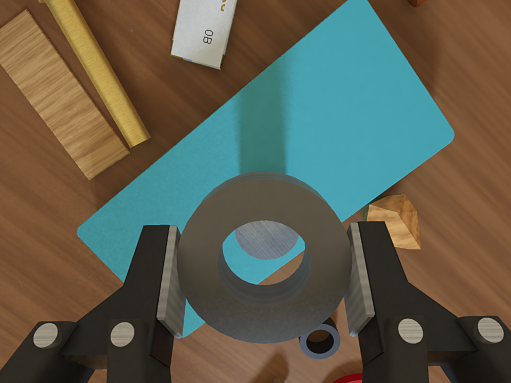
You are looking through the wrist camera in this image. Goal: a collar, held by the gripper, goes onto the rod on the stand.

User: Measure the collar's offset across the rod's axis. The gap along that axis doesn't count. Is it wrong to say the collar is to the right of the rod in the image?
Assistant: Yes
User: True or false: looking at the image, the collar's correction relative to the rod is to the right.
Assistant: True
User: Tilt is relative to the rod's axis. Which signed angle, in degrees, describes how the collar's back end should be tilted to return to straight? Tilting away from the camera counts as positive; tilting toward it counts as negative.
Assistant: +2°
